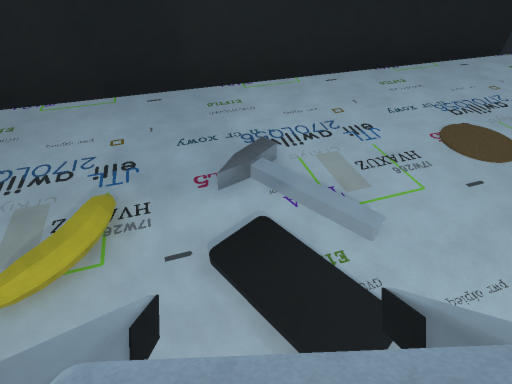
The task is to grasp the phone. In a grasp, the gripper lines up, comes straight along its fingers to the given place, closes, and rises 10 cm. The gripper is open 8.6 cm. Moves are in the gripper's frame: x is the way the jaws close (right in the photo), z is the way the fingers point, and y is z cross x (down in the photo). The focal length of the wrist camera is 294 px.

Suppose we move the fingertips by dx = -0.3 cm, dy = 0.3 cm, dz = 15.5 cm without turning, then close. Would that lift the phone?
No

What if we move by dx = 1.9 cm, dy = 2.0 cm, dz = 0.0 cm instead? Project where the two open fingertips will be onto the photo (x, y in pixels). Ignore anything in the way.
(210, 365) and (429, 356)

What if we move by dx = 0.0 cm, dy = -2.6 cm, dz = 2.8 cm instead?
(174, 236) and (353, 231)

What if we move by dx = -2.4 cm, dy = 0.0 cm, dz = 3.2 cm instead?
(128, 288) and (304, 283)

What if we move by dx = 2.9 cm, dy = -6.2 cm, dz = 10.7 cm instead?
(238, 168) and (352, 167)

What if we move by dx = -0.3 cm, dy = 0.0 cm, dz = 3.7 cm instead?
(174, 284) and (342, 278)

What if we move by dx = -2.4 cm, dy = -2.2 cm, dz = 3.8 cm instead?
(130, 242) and (300, 237)

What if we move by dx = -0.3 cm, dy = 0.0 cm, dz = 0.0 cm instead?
(152, 316) and (374, 308)
